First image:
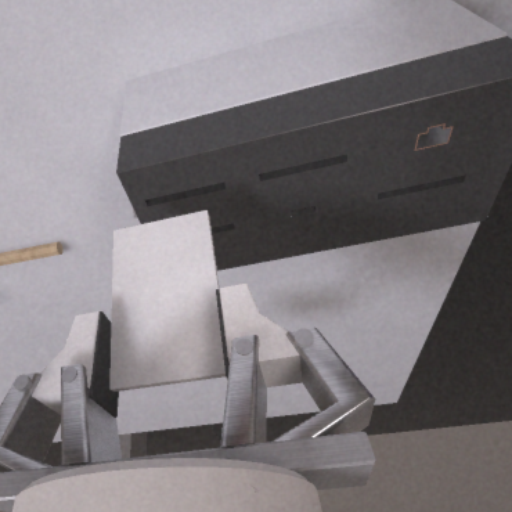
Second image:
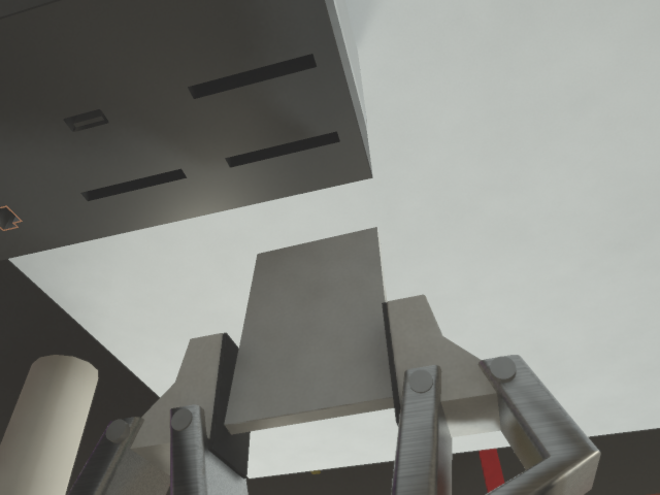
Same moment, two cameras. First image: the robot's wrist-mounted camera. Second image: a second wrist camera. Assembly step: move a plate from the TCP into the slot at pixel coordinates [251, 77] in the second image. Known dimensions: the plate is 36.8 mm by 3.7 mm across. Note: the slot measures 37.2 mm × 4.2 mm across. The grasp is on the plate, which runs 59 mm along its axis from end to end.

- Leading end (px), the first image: (160,222)
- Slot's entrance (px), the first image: (197,233)
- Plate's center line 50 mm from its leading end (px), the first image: (168,354)
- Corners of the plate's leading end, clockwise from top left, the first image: (113,230), (207,209), (209,215), (117,235)
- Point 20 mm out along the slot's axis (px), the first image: (200,264)
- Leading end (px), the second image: (317,244)
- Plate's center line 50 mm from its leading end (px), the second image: (311,383)
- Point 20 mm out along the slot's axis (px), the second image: (245,118)
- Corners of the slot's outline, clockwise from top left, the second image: (187,87), (312,53), (317,66), (193,99)
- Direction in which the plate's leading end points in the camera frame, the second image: [0.01, -0.60, 0.80]
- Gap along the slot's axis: 30.3 mm
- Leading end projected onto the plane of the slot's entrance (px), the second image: (316,177)
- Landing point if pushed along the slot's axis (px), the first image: (160,173)

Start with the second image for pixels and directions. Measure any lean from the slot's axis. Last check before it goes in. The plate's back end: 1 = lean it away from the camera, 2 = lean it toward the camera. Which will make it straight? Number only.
1

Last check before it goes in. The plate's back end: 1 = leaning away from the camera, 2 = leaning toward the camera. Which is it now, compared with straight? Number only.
2

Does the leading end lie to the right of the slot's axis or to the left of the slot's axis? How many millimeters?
Right, 21.1 mm

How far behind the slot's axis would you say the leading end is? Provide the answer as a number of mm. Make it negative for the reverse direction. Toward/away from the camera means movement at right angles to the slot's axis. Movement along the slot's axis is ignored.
+35.6

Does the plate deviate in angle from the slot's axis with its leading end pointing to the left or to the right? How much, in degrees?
Right, 3°
